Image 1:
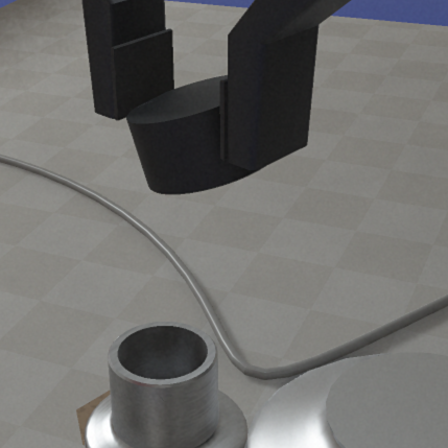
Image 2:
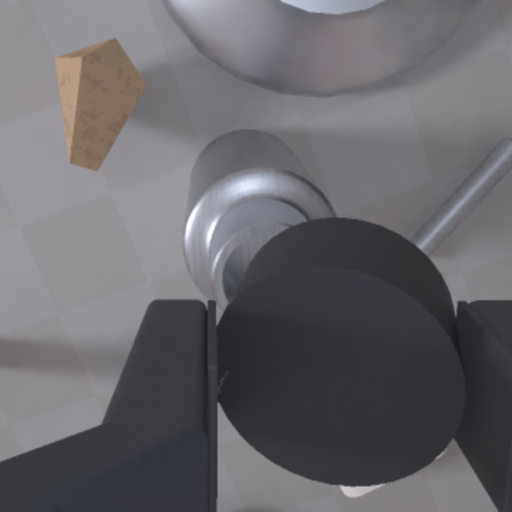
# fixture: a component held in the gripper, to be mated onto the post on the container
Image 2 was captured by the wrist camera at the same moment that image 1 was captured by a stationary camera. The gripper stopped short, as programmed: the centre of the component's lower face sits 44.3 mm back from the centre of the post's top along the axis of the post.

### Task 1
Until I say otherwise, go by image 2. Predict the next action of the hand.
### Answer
Tilt the component's rear end 17.1° right, pivoting on its leading end. Move the component 9 mm left and 10 mm away from the camera. Then push it straight on.

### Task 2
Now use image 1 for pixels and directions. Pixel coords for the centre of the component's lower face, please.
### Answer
(214, 166)

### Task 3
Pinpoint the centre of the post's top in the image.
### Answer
(162, 351)

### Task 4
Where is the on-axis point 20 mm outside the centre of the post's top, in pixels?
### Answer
(159, 277)

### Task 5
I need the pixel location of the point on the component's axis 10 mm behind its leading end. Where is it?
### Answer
(201, 123)

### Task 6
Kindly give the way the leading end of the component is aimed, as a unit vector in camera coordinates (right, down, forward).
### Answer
[0.29, 0.91, 0.29]

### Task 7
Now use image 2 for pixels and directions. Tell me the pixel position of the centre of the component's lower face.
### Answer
(342, 315)

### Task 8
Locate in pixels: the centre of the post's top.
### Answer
(271, 279)

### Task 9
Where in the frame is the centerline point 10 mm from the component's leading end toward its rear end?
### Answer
(335, 354)

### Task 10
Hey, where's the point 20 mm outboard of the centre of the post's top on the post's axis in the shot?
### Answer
(281, 321)

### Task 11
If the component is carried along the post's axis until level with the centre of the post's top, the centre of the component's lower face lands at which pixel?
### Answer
(298, 223)

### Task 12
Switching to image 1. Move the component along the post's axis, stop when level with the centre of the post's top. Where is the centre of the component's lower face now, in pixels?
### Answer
(216, 337)

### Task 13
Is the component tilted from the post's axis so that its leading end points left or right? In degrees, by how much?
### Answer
Right, 15.1°

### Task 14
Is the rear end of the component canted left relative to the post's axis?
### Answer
Yes
